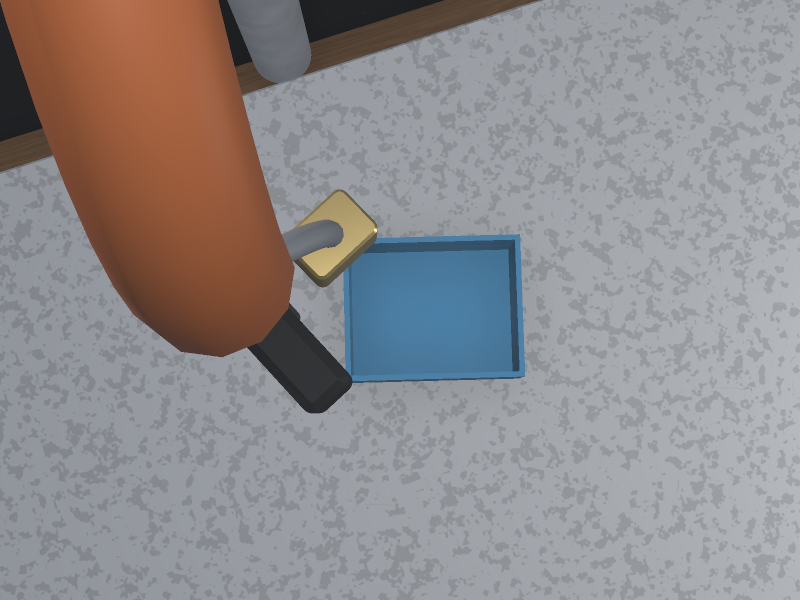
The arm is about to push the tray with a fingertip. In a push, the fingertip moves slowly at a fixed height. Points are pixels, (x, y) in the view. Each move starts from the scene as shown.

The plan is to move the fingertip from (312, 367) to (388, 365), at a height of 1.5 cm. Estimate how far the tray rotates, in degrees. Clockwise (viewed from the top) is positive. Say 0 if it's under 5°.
-19

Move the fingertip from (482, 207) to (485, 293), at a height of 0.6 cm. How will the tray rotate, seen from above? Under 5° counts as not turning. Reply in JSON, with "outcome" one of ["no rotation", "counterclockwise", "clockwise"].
{"outcome": "clockwise"}

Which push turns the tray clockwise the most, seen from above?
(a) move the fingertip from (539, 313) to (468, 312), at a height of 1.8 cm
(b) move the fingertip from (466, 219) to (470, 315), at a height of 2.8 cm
(b)

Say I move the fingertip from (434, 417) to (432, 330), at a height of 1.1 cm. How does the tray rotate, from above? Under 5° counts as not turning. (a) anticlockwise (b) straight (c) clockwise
b

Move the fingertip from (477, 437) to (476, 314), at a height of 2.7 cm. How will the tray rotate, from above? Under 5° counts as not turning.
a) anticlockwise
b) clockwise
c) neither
a

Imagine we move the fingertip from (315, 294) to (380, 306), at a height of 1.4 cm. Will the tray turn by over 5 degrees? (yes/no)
no

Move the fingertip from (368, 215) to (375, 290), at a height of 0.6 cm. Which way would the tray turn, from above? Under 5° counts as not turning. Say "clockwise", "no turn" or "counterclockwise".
counterclockwise

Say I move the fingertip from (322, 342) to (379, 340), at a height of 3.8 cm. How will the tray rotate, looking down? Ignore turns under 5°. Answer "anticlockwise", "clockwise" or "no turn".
anticlockwise

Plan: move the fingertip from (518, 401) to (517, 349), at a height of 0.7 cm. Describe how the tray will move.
It slides, and turns counterclockwise by about 20° (seen from above).

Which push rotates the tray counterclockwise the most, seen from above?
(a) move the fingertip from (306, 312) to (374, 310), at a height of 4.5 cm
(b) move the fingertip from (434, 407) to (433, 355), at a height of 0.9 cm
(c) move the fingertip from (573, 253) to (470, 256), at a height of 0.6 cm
(c)
